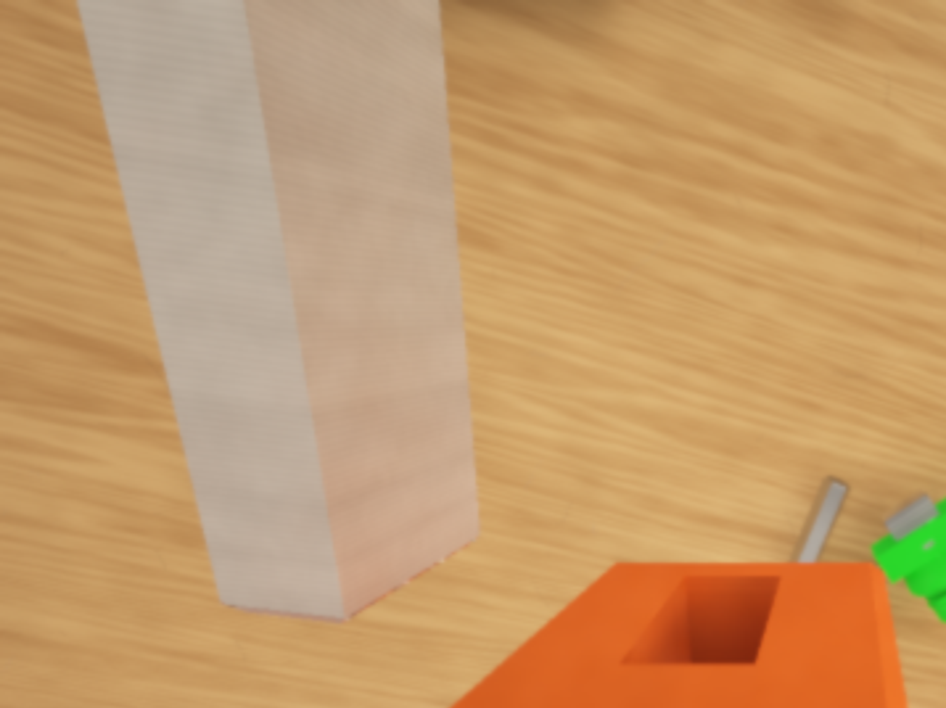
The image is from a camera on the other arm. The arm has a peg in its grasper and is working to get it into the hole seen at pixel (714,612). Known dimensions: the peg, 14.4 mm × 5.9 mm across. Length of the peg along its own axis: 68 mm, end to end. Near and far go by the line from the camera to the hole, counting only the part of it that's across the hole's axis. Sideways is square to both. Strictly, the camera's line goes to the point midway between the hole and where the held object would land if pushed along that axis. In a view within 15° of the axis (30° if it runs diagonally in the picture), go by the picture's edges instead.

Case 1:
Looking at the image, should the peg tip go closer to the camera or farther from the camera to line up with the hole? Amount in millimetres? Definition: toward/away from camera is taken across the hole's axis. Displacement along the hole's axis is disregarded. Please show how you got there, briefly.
Tip at (372, 574), hole at (714, 612)
Gap along the axis ≈ 1.6 mm
Pushed straight in, it lands at (378, 600)
Its miss has a component of 51.5 px farther from the camera
Scale that way ≈ 5.05 px/mm
Offset = 51.5 / 5.05 = 10.2 mm
Answer: Closer, 10.2 mm
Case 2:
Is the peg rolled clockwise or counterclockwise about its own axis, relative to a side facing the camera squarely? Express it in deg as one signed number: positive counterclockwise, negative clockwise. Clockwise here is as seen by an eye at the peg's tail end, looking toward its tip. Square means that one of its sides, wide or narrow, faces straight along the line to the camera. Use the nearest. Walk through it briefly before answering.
Across its tip, its midline runs from (331, 569) to (413, 579)
Square to the camera, that would run from (324, 577) to (418, 571)
So it's rolled about 33° clockwise
Answer: -33
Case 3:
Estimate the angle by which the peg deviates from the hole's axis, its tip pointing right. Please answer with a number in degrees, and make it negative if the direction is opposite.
-5
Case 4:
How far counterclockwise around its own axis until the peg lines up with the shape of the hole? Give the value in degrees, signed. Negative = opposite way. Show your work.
Across its tip, its midline runs from (331, 569) to (413, 579)
Matched to the hole, that would run from (331, 569) to (413, 579)
So it's rolled about 0°
Answer: 0
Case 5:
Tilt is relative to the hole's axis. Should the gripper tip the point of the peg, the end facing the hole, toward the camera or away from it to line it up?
Toward the camera
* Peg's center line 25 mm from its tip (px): (297, 49)
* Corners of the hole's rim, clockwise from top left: (684, 576), (781, 576), (755, 664), (618, 664)
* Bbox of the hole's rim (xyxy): [618, 576, 781, 664]
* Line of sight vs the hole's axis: 71 degrees
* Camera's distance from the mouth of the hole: 4.2 cm
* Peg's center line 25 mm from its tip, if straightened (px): (248, 56)
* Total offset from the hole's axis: 20.4 mm
